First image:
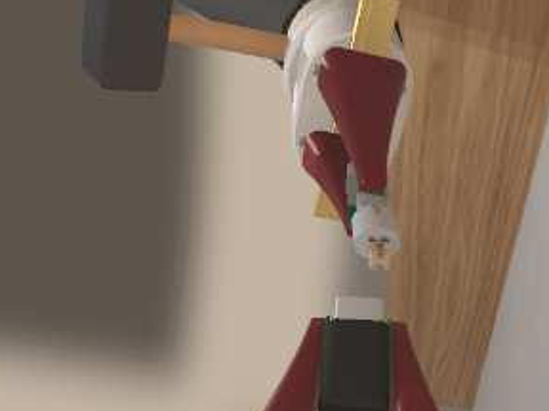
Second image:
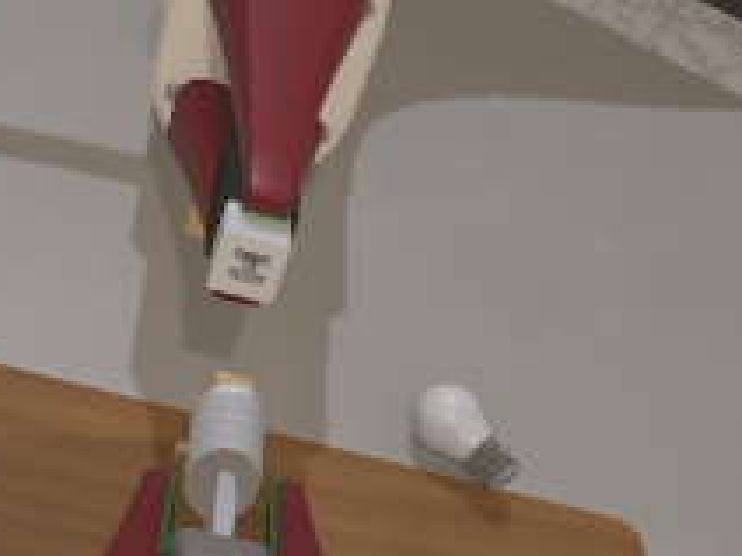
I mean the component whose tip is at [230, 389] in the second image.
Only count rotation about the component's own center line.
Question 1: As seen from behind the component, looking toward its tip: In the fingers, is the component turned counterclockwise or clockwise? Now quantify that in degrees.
clockwise, 10.9°
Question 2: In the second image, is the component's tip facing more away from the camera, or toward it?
away
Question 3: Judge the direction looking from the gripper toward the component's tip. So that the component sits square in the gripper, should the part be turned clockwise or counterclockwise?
counterclockwise
